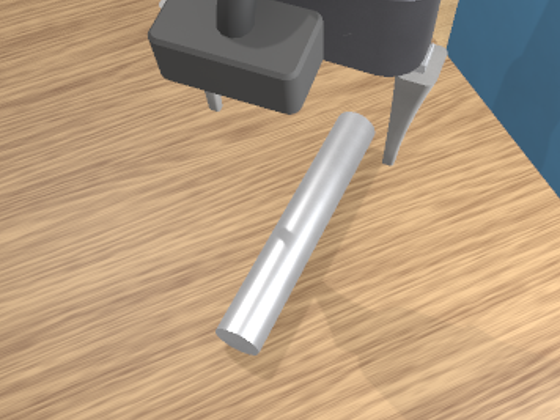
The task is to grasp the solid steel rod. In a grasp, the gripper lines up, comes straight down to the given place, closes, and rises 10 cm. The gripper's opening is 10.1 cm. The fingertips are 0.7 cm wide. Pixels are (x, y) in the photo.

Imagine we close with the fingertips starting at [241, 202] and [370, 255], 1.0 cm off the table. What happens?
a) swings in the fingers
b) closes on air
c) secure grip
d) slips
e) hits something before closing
c
